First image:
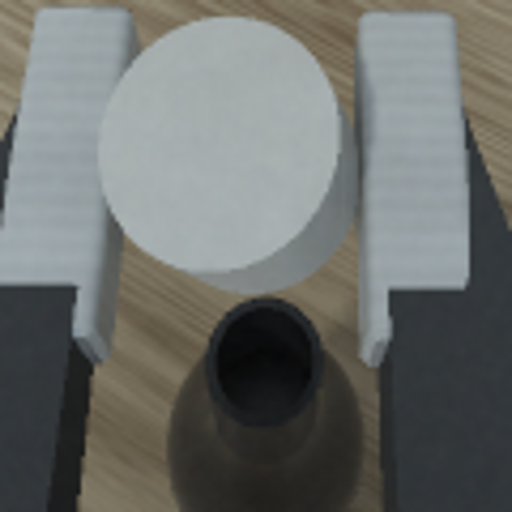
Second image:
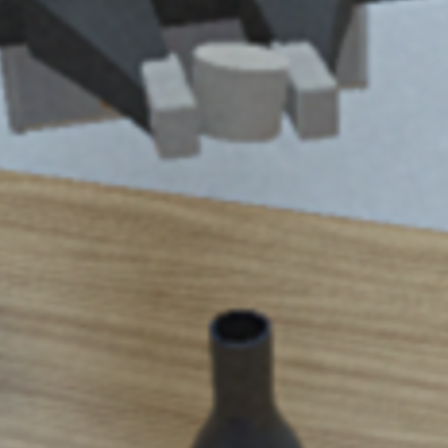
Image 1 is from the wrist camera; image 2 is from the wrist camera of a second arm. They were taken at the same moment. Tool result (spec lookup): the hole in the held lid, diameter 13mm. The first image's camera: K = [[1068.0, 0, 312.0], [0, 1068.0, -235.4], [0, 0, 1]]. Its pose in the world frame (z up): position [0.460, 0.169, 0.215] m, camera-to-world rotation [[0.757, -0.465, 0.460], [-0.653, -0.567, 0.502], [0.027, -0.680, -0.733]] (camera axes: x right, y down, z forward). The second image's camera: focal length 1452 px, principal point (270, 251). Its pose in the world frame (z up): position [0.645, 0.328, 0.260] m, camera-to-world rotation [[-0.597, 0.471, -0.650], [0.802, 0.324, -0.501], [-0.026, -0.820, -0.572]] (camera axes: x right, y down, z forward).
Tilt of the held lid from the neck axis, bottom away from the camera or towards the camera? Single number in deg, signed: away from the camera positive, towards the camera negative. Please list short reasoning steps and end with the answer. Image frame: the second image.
Bottom at (234, 129)
10 mm back along its center line: (240, 71)
If it were straight, that would be at (232, 76)
The difference has a component of 6.1 px away from the camera
At about 2.84 px/mm, that's 6.1 / 2.84 = 2.1 mm
Its upper end leans asin(2.1 / 10) = 12° that way, so its bottom points towards the camera
Answer: -12
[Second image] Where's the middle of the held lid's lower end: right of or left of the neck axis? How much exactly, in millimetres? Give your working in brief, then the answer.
Bottom at (234, 129), neck at (240, 326)
Gap along the axis ≈ 43.5 mm
Pushed straight on, it lands at (244, 331)
Its miss has a component of 3.4 px right
Scale that way ≈ 5.36 px/mm
Offset = 3.4 / 5.36 = 0.6 mm
Answer: Right, 0.6 mm
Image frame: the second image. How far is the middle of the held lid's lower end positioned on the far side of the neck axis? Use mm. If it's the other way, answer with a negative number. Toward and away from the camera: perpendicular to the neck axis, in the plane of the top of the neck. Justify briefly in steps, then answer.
The second image: bottom at (234, 129), neck at (240, 326)
The first image: bottom at (256, 176), neck at (264, 360)
Let g be the gap along the axis, d the offset away from the second image's camera, and s the offset to the right in the second image
s ≈ 0.6 mm
In the second image it looks 33.4 mm out along the axis: 0.79 g + 0.61 d = 33.4
In the first image it looks 11.9 mm out along the axis: 0.24 g - 0.95 d + 0.22 s = 11.9
Solving: g = 43.4 mm, d = -1.4 mm
Answer: -1.4
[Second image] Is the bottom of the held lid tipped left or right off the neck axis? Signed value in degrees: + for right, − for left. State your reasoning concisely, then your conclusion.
Bottom at (234, 129)
10 mm back along its center line: (240, 71)
If it were straight, that would be at (232, 76)
The difference has a component of 8.8 px right
At about 6.03 px/mm, that's 8.8 / 6.03 = 1.5 mm
Its upper end leans asin(1.5 / 10) = 9° that way, so its bottom points left
Answer: -9
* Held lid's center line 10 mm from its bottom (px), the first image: (226, 145)
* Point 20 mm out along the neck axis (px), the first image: (263, 298)
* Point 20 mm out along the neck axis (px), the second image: (236, 238)
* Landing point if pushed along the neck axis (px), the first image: (261, 343)
